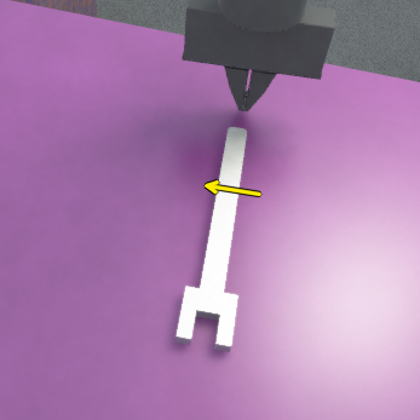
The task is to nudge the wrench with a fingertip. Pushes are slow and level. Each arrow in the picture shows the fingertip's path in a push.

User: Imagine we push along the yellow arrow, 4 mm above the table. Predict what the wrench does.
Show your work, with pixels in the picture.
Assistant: The push goes from (259, 194) to (206, 185).
In the picture, it goes mostly left.
The center of mass is at (220, 233).
The push's line passes above the center of mass.
Pushing left, above the center of mass, turns it counterclockwise.
Answer: It slides, and turns counterclockwise by about 20° (seen from above).
